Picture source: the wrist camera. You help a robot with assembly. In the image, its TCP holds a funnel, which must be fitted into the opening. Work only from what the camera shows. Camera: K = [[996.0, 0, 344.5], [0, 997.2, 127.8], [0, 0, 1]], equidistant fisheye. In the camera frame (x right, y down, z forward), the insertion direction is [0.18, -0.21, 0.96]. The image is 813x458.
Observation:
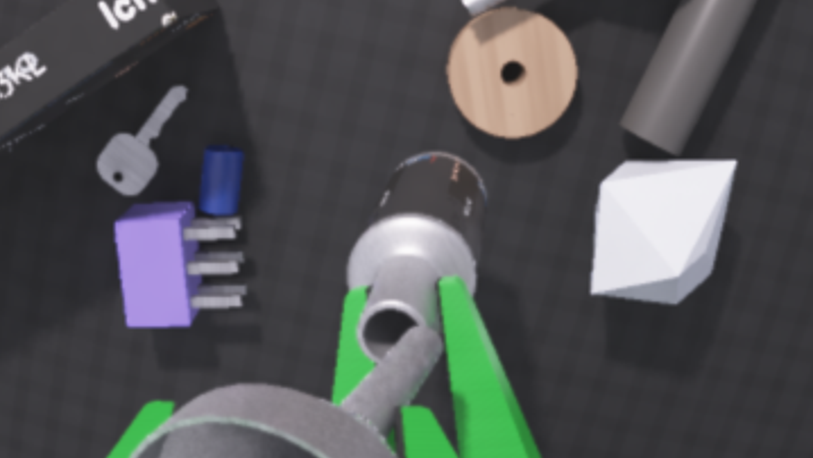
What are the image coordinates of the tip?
(423, 344)
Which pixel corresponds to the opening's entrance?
(392, 335)
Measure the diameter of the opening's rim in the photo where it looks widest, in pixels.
60
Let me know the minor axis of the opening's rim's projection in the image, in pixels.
53
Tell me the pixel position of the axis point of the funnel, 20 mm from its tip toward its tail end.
(390, 387)
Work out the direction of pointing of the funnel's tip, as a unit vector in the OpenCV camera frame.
[0.37, -0.20, 0.91]
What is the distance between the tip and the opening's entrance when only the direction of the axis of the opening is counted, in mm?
3
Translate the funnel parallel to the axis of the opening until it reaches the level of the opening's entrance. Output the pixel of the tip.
(424, 338)
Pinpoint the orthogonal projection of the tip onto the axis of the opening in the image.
(389, 342)
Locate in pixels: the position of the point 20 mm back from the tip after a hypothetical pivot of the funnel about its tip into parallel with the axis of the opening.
(411, 390)
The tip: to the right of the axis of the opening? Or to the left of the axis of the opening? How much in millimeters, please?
6 mm right
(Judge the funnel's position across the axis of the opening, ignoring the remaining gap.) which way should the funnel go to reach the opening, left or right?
left
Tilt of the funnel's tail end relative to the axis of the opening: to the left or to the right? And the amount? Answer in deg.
11 deg left
